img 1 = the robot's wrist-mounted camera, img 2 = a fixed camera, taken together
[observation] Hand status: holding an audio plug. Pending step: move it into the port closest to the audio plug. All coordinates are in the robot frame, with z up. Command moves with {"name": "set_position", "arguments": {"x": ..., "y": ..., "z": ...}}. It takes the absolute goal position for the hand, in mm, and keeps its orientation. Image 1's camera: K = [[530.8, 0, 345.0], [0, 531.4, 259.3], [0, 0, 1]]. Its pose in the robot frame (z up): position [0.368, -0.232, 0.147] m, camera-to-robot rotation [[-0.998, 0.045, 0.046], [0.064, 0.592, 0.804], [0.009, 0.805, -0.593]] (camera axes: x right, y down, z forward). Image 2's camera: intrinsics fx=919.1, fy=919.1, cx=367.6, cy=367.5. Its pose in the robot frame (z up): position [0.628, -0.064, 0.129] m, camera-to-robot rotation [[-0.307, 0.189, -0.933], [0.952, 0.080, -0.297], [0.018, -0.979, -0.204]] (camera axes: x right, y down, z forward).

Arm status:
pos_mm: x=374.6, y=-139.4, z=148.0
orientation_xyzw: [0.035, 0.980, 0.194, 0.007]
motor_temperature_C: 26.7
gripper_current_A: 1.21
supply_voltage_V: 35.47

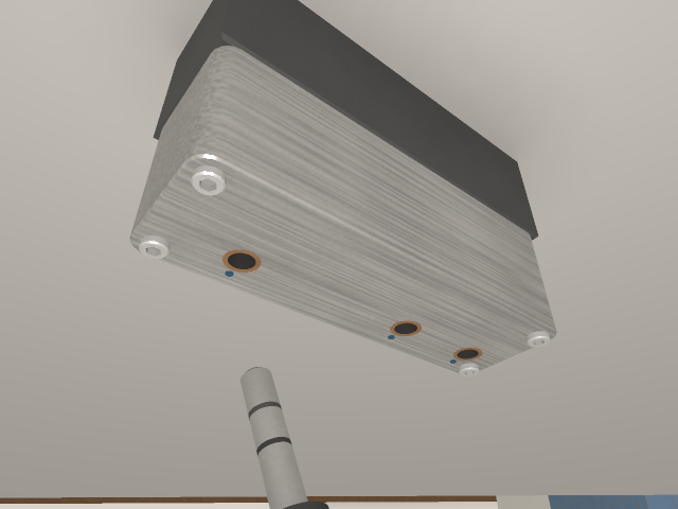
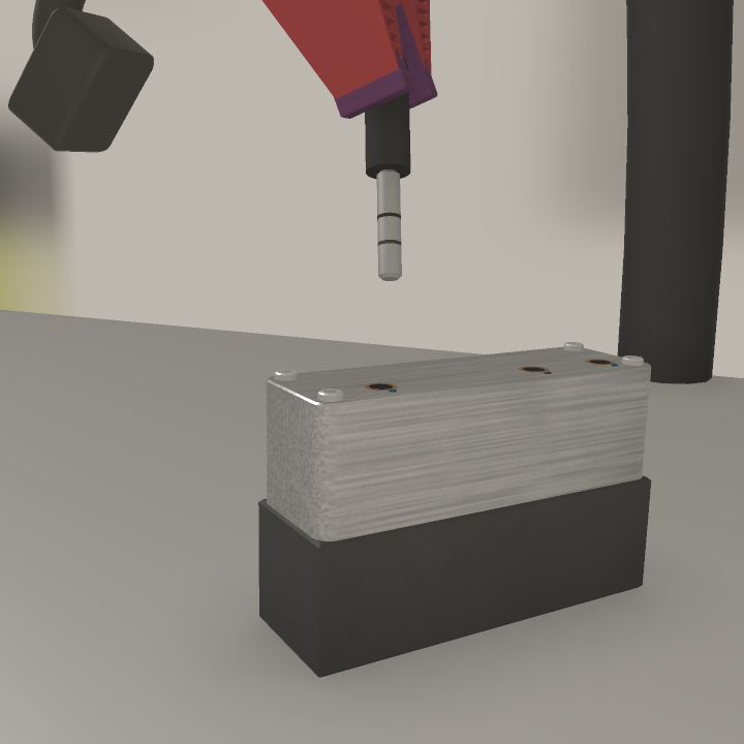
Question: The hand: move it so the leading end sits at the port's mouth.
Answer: {"name": "set_position", "arguments": {"x": 380.3, "y": -139.6, "z": 119.6}}
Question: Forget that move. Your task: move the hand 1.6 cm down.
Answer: {"name": "set_position", "arguments": {"x": 374.6, "y": -139.4, "z": 132.0}}
